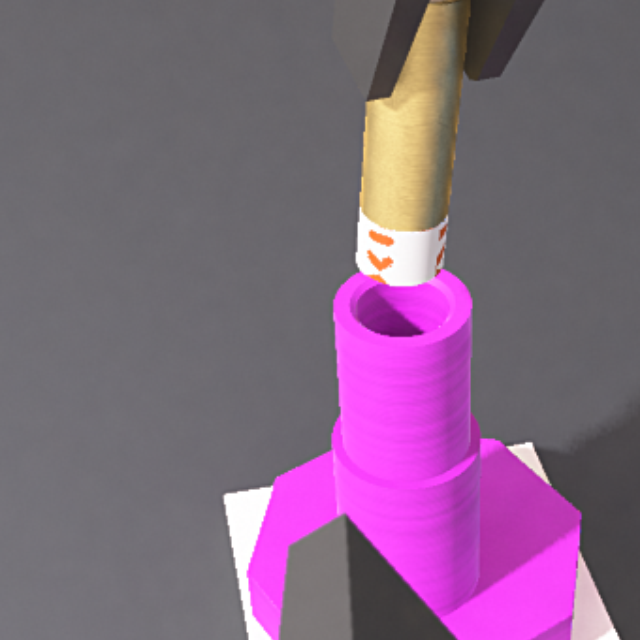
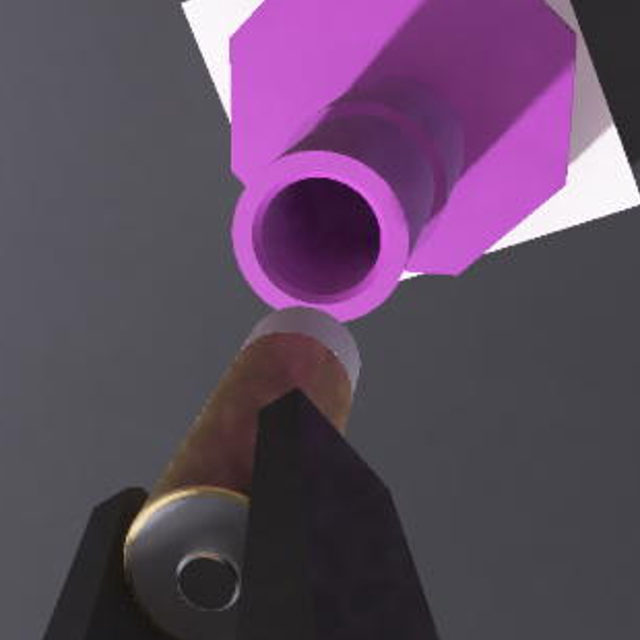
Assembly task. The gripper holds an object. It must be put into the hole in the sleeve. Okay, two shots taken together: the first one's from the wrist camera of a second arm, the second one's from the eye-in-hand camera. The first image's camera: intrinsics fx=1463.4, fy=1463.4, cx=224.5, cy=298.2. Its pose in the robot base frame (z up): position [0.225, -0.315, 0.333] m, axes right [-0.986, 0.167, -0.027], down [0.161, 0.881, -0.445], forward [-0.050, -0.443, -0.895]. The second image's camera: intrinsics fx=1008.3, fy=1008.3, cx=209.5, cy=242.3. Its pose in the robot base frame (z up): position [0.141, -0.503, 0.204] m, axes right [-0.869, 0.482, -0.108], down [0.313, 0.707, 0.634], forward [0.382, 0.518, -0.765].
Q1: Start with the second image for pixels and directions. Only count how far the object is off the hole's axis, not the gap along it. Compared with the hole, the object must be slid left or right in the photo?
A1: Left

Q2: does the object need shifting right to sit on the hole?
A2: no

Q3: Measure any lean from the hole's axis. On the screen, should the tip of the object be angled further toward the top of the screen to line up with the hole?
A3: Yes

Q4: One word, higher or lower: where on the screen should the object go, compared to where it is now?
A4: higher

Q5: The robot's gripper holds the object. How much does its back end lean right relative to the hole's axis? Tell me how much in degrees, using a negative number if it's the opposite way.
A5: 5
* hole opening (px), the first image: (402, 303)
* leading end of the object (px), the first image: (399, 262)
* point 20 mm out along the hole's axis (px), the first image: (399, 212)
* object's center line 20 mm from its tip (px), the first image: (408, 159)
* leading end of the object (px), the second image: (302, 360)
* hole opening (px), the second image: (318, 239)
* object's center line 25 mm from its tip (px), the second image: (267, 442)
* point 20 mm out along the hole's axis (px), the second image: (283, 283)
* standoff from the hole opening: 17.3 mm
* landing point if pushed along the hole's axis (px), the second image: (329, 314)
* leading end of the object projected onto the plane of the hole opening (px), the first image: (401, 342)

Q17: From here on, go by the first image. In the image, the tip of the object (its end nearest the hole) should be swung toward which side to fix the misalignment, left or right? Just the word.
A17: right

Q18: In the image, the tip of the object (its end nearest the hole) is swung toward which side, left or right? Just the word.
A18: left
